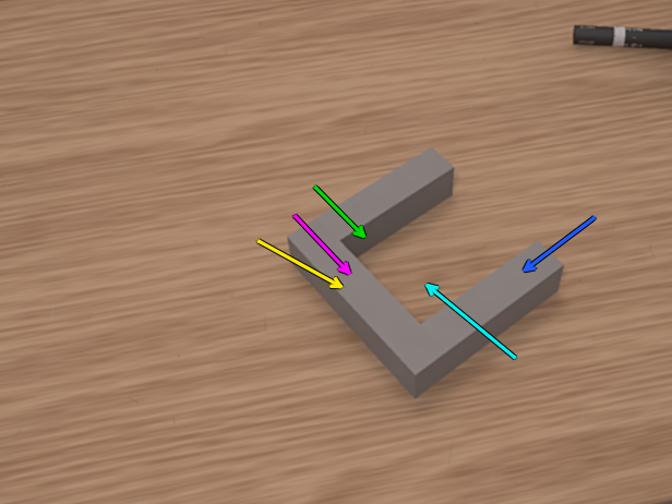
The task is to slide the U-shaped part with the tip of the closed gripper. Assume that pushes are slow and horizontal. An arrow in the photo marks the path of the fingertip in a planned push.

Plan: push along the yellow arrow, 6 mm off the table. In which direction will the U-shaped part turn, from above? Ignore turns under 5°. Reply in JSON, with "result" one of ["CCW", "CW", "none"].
{"result": "CCW"}

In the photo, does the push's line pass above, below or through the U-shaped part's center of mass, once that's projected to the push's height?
Below it

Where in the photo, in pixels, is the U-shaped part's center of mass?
(409, 274)

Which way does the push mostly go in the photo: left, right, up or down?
right

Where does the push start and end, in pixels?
From (258, 241) to (340, 286)
